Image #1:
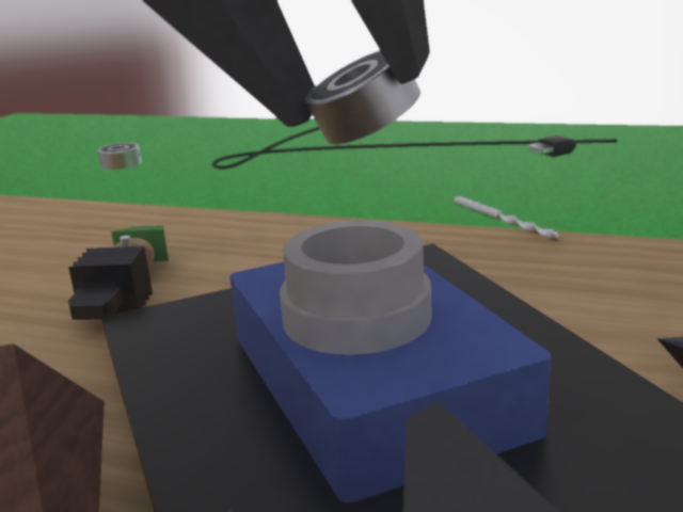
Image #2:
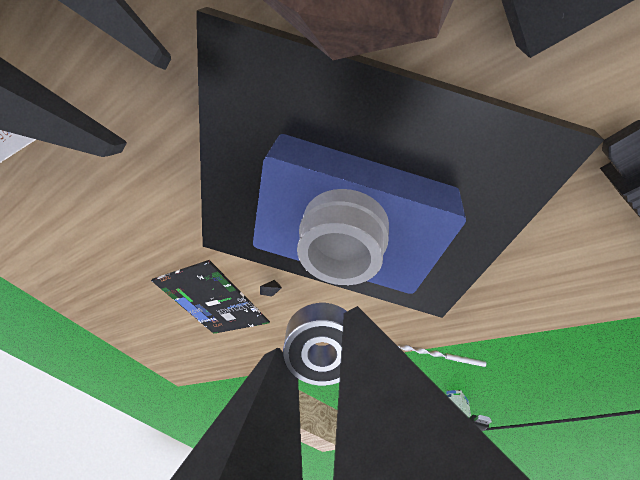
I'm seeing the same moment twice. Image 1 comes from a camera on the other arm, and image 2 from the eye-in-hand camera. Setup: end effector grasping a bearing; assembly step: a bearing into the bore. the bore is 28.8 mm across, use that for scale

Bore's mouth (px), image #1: (352, 244)
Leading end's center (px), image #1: (372, 114)
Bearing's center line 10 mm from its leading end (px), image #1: (355, 81)
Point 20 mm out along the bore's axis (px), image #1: (348, 174)
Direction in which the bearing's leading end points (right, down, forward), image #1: [0.46, 0.78, 0.42]
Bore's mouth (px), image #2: (338, 257)
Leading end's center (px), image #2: (322, 334)
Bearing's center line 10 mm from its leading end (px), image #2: (322, 351)
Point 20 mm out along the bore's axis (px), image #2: (332, 291)
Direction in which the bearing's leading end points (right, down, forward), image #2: [0.00, -0.34, 0.94]
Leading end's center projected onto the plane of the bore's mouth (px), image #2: (335, 269)
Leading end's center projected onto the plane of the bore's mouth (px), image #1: (378, 237)

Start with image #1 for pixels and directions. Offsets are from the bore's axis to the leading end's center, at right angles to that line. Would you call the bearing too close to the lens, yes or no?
No

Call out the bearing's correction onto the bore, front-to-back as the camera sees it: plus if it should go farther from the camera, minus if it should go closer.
-4 mm

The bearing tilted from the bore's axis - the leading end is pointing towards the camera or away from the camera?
Away

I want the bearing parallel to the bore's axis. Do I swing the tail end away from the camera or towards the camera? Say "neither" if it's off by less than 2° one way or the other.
Away

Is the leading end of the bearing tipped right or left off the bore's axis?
Right

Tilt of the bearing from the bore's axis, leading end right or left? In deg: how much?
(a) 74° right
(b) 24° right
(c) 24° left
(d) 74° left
b

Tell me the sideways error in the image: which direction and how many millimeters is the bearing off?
Right, 7 mm

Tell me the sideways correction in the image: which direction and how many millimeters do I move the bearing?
Left, 7 mm

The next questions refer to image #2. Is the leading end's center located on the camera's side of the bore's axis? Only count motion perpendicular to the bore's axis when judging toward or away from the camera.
No

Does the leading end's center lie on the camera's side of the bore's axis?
No
